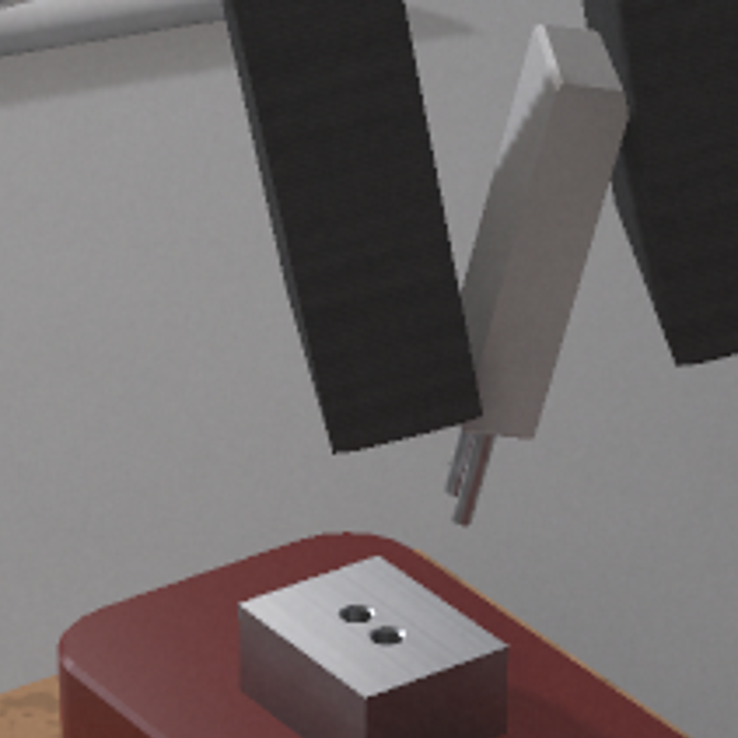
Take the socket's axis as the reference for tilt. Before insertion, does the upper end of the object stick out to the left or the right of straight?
right
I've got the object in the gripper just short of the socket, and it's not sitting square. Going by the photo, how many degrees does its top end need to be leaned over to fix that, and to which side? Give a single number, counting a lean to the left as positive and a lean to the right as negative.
13°
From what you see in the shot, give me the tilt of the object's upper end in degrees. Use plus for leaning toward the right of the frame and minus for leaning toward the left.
13°
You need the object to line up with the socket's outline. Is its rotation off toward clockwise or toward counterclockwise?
It's off toward clockwise.
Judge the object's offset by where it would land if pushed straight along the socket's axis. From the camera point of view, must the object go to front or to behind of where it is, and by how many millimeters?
To front, 2.4 mm
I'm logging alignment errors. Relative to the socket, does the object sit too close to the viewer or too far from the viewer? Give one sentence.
It sits too far from the viewer.
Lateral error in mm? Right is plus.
4.1 mm
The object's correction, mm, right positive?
-4.1 mm
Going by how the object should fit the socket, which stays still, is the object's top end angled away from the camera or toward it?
The top end is angled 3 degrees toward the camera.
